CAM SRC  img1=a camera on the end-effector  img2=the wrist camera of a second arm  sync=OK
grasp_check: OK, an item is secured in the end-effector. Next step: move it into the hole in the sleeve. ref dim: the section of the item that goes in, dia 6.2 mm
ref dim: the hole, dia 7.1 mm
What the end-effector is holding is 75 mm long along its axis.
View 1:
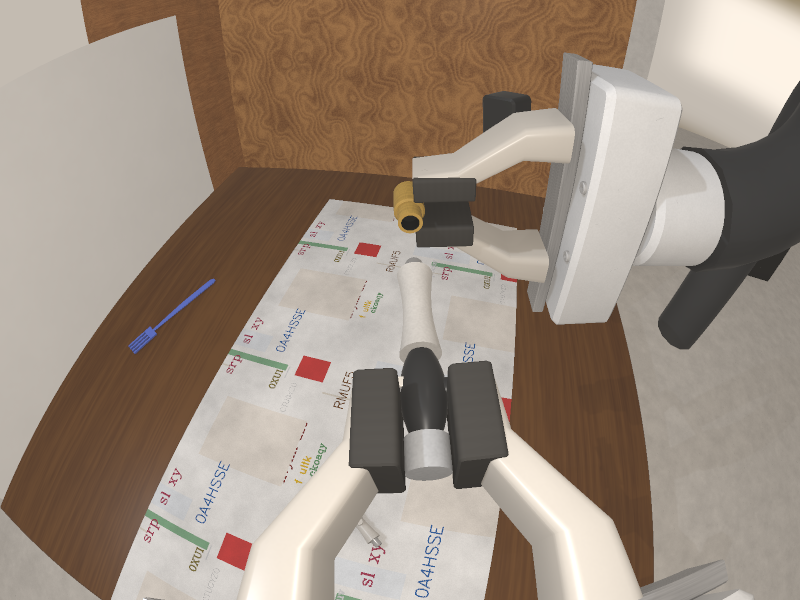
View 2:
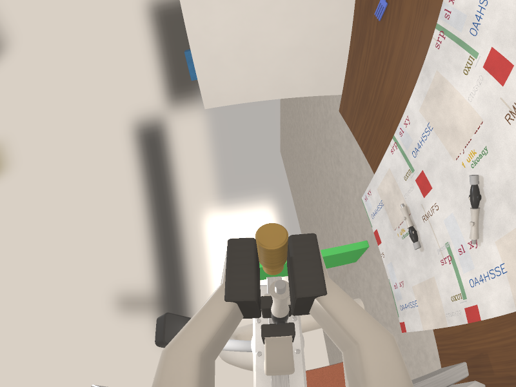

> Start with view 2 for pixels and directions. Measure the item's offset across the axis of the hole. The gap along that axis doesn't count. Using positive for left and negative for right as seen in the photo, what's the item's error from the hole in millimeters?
-3 mm
